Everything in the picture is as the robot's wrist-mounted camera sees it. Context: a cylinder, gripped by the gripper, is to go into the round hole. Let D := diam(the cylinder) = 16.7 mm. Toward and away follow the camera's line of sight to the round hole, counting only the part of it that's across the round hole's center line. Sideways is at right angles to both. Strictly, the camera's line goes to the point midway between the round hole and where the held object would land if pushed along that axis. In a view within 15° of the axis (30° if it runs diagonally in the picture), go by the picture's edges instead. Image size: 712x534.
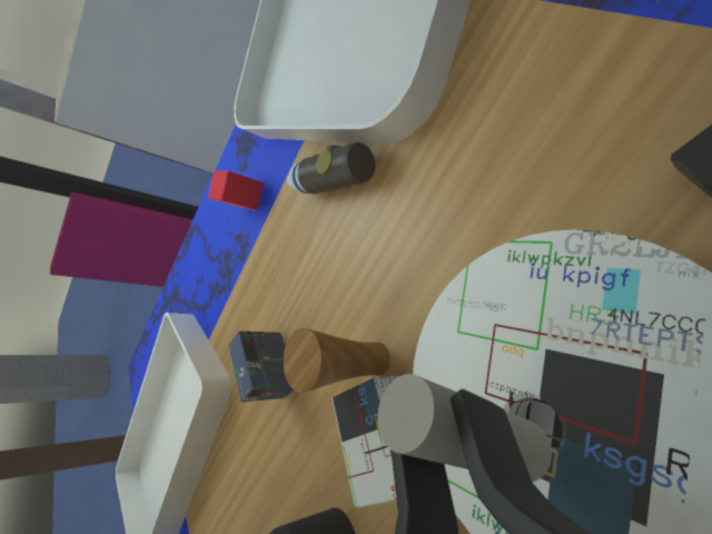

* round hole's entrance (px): [531, 426]
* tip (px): [522, 449]
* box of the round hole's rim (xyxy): [505, 397, 560, 456]
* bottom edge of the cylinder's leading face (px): [532, 482]
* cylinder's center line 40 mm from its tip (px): [431, 420]
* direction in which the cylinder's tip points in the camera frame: [0.75, 0.41, 0.52]
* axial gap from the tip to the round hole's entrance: 11.1 mm
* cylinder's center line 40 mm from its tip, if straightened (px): [441, 480]
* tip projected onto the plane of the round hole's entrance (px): [538, 443]
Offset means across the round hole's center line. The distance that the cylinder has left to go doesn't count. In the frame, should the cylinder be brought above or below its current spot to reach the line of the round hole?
Above
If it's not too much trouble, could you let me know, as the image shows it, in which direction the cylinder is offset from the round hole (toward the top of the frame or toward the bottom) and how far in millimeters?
Toward the bottom of the frame, 5.0 mm
